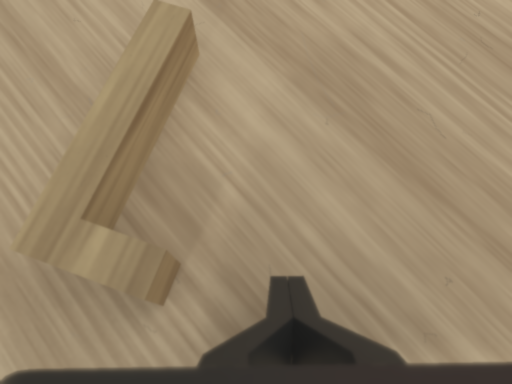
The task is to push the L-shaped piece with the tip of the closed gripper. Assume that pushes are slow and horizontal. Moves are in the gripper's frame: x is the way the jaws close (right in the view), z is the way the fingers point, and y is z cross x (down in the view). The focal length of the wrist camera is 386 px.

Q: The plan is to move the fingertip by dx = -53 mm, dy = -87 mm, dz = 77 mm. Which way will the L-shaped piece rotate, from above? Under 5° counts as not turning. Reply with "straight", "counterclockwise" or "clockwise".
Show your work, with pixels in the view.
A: The push goes from (286, 299) to (142, 0).
In the view, it goes mostly up.
The center of mass is at (123, 158).
The push's line passes right of the center of mass.
Pushing up, right of the center of mass, turns it counterclockwise.
Answer: counterclockwise
